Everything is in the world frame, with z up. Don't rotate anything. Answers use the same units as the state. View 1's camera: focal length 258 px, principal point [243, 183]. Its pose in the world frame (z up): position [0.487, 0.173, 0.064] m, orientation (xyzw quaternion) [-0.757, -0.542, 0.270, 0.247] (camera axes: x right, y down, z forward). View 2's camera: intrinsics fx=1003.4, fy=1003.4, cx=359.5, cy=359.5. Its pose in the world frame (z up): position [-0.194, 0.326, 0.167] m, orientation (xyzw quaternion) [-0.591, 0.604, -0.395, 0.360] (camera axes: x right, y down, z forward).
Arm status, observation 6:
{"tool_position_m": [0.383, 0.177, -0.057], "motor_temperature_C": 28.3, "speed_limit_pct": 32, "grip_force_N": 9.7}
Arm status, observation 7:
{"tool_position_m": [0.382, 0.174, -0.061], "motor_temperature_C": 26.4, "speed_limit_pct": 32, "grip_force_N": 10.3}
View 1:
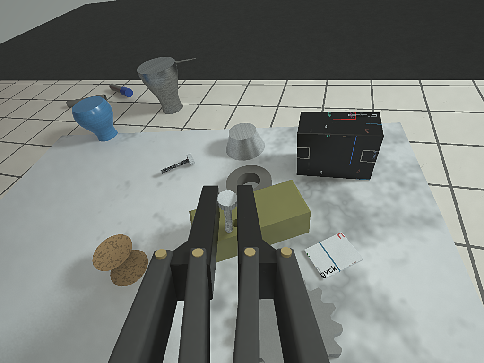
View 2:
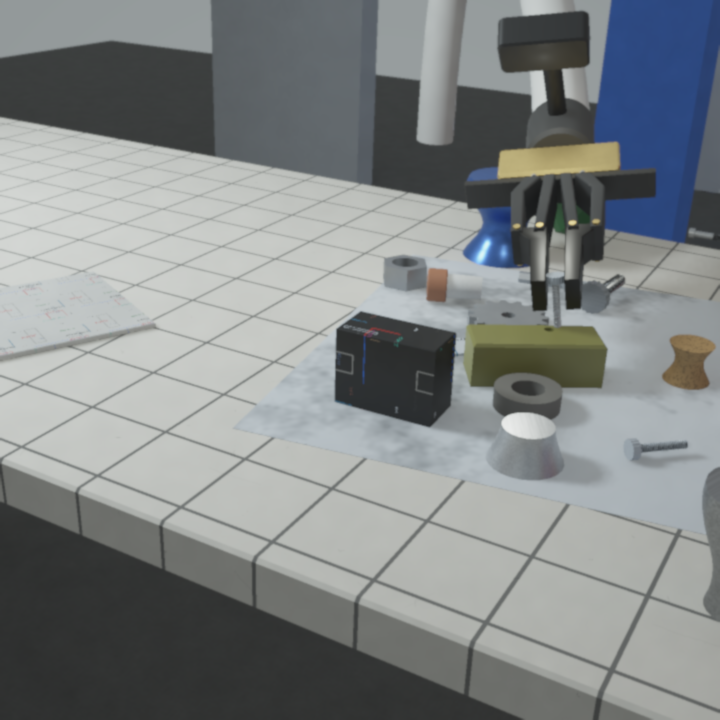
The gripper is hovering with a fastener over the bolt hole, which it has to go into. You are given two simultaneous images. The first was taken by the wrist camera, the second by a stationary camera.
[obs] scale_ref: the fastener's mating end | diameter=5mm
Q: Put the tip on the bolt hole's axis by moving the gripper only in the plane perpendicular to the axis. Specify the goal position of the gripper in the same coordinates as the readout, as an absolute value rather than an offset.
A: [0.378, 0.180, -0.061]
